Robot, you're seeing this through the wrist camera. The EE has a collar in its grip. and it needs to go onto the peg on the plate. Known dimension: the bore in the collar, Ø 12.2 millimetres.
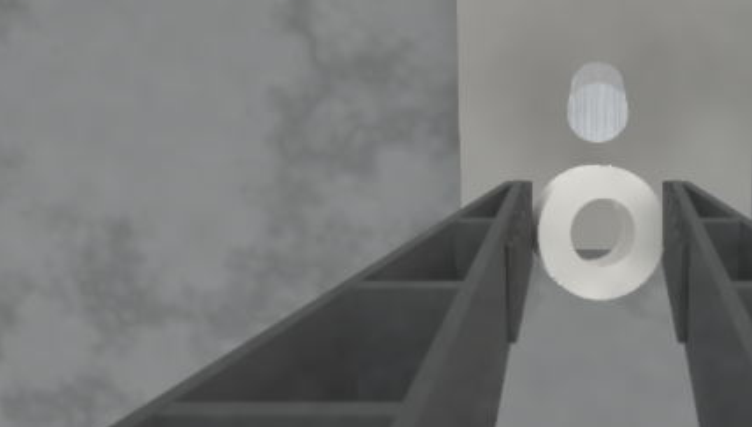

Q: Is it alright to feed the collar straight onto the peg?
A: Not yet. Swing the collar's rear end 14 degrees left and 16 degrees to the far side, pivoting on its leading end. Move the collar 0.9 mm right and 21.7 mm to the near side. Then guide it straight on.
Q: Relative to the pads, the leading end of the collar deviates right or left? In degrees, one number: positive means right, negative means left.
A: -14
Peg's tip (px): (597,112)
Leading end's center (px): (591,227)
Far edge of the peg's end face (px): (597,142)
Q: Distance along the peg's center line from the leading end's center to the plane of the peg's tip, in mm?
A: Unclear when looking along the axis: about 0 to 15 mm. A look from the side would help.
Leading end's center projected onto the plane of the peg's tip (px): (591,219)
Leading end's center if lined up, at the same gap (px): (597,117)
